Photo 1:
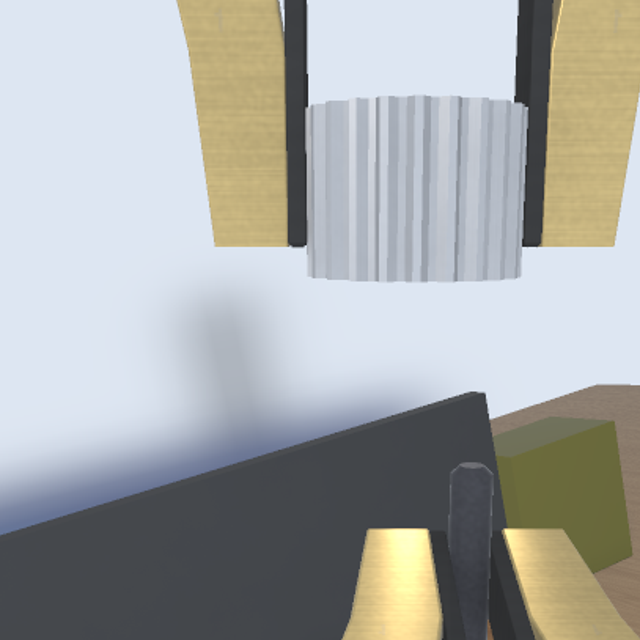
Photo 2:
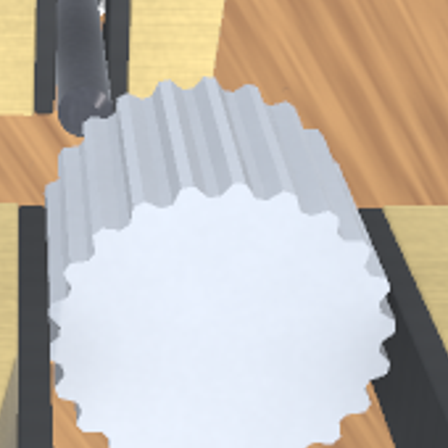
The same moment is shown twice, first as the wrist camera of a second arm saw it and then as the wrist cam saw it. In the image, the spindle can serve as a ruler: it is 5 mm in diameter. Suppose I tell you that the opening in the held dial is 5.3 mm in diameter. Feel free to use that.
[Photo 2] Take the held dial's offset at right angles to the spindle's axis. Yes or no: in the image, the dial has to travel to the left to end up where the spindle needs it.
Yes
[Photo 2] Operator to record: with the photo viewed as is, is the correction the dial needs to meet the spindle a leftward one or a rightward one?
Leftward
